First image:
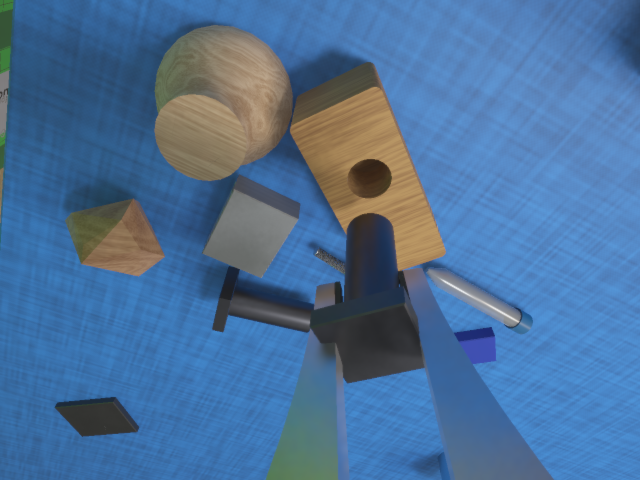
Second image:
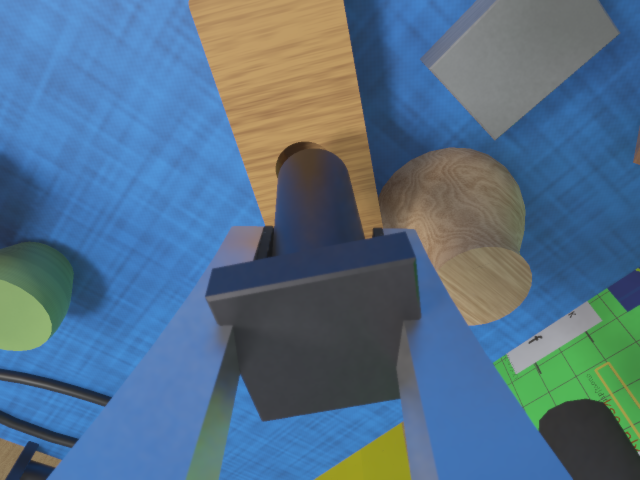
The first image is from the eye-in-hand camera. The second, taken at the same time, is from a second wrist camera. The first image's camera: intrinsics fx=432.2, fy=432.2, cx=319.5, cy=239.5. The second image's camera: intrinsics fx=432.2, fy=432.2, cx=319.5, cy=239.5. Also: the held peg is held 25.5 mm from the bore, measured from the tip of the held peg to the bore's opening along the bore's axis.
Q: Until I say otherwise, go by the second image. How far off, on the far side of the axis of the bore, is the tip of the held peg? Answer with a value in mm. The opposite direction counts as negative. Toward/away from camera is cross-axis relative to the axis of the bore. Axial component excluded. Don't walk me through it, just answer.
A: -9.0
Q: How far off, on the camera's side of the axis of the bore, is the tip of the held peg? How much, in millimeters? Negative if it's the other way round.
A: 9.0
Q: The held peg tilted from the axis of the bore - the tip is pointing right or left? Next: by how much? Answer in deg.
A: Left, 3°
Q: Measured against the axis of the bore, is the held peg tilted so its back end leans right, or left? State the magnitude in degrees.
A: Right, 3°
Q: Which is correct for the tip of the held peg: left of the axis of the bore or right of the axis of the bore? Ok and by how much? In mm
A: Right, 2.4 mm
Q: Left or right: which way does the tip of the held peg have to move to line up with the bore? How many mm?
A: Left, 2.4 mm
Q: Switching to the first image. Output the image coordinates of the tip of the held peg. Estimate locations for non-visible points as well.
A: [369, 229]
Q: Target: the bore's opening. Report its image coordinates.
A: [369, 179]
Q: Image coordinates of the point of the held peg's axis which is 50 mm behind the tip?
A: [372, 322]
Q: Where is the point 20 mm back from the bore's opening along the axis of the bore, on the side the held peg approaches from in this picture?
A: [372, 203]
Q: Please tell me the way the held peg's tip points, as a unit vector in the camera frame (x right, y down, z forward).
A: [0.07, -0.60, 0.80]
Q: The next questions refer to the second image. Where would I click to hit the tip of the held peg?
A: [313, 179]
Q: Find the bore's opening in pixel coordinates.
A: [305, 170]
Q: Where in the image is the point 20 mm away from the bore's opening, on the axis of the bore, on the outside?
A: [303, 199]
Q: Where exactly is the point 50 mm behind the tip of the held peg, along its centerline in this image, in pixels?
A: [324, 308]
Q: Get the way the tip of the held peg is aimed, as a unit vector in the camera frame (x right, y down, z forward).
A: [-0.05, -0.55, 0.83]
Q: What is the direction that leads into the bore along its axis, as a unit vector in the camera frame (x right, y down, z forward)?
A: [0.00, -0.55, 0.84]
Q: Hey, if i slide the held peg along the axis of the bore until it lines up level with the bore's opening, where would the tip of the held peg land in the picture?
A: [314, 144]
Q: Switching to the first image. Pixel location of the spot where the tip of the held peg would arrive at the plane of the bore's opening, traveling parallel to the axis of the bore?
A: [366, 197]
